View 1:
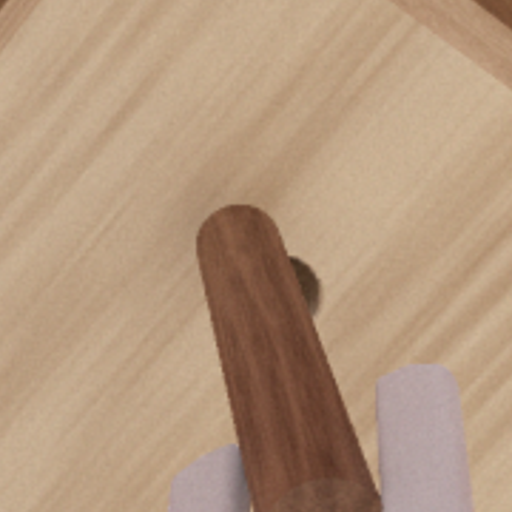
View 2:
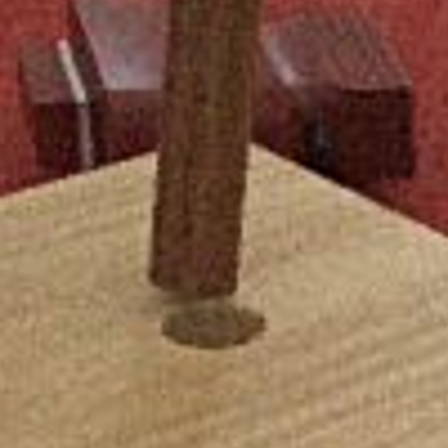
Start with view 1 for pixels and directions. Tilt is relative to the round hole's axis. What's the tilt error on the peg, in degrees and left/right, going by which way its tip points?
6° left
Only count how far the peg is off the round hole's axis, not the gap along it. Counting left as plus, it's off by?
4 mm
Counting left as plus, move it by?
-4 mm
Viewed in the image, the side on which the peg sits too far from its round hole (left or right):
Left
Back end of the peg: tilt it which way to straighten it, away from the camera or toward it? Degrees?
Away from the camera, 10°
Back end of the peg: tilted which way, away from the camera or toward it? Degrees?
Toward the camera, 10°
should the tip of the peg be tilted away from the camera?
no
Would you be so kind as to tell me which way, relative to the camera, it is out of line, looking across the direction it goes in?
Toward the camera
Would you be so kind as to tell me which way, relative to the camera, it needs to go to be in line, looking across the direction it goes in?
Away from the camera
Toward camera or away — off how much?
8 mm toward the camera.
